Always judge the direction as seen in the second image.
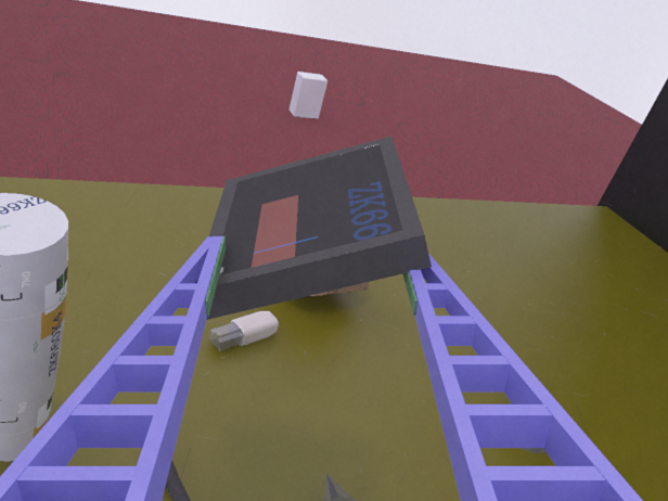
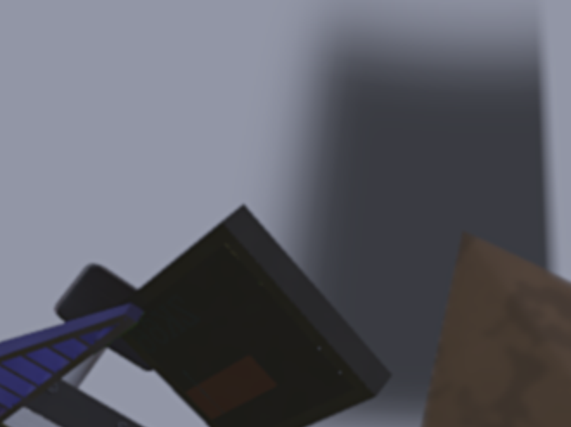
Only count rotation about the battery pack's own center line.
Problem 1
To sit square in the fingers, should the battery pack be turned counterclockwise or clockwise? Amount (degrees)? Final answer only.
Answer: counterclockwise, 16°
